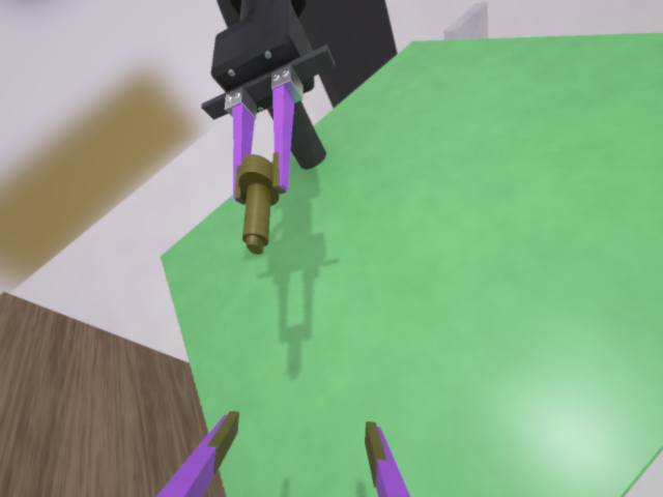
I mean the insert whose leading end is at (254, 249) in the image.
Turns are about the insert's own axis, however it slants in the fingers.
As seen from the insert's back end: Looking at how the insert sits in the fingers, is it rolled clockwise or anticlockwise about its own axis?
anticlockwise

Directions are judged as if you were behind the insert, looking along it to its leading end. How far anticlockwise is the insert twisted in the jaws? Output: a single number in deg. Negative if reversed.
14

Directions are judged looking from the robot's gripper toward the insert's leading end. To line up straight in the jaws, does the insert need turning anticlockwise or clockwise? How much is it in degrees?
clockwise, 14 degrees

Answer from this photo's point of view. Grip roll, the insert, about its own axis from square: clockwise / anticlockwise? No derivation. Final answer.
clockwise
